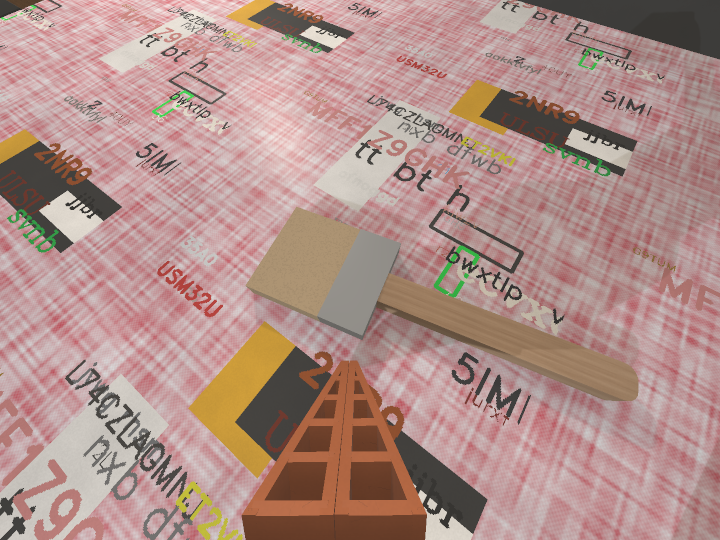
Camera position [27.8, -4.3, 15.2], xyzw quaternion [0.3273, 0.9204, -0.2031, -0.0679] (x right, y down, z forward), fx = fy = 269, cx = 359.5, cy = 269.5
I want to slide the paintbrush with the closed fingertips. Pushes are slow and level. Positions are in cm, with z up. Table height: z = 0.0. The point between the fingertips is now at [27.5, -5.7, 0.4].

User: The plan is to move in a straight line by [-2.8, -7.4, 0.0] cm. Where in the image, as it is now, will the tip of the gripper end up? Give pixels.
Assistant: [311, 241]

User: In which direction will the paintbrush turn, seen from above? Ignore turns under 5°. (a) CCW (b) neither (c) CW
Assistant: c
